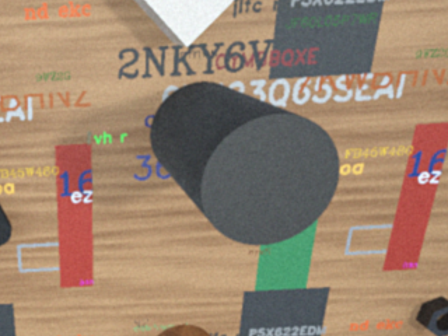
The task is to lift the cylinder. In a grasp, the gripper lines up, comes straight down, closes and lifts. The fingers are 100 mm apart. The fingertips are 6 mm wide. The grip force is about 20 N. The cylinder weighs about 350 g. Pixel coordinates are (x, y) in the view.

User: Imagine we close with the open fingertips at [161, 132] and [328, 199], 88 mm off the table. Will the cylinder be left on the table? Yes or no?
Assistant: No
